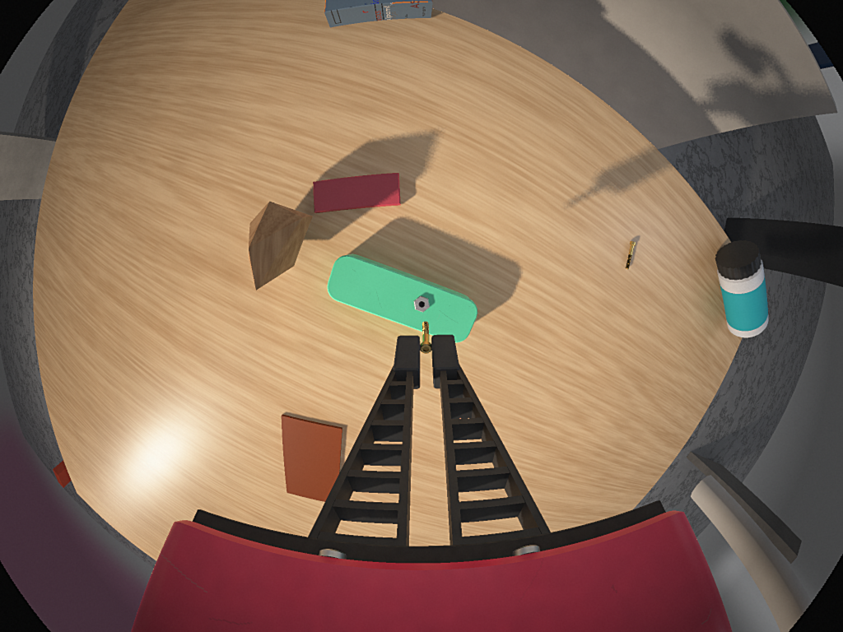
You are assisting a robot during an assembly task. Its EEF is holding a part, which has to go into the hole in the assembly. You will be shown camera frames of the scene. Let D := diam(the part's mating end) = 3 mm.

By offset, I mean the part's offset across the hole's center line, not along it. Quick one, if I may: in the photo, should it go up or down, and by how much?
Up, 2.7 mm

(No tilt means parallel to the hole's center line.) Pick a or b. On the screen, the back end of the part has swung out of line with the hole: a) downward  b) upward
a

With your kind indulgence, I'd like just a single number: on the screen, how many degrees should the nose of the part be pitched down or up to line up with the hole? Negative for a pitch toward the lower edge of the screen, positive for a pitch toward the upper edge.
-14°
